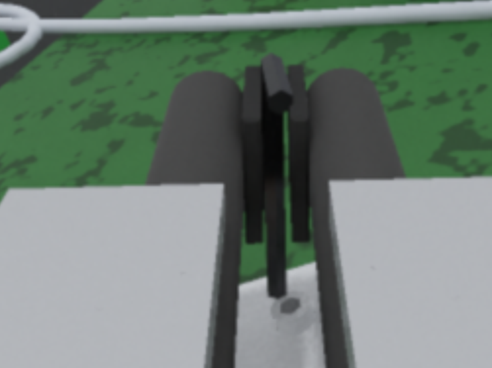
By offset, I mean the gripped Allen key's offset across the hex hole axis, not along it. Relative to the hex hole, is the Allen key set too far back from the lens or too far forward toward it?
Too far back from the lens, 2 mm.
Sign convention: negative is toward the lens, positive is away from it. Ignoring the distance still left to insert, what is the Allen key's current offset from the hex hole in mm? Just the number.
2
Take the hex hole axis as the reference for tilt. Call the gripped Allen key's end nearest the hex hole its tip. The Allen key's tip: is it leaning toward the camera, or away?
toward
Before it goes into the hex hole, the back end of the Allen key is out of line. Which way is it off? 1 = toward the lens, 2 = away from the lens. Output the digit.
2
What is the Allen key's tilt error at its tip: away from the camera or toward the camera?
The tip is off by 4° toward the camera.
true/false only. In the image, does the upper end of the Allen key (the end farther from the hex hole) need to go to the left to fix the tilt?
true
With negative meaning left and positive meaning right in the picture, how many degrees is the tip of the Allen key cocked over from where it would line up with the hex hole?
-18°
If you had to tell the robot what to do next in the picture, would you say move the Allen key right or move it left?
I'd say move it right.
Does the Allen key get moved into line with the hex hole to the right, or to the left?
right
